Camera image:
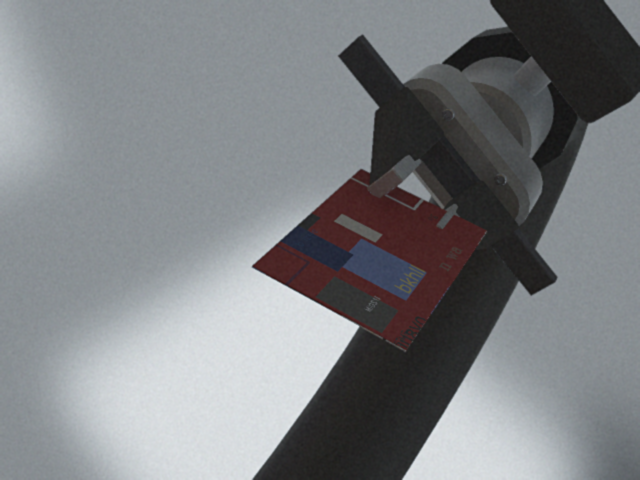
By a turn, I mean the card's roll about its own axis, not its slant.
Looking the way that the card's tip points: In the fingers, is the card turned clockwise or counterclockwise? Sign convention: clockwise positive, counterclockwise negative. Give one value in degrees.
28
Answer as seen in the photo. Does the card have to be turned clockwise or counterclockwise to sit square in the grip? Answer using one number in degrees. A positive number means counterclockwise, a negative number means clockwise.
-28
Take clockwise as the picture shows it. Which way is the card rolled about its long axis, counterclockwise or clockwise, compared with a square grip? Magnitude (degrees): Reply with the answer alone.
counterclockwise, 28°
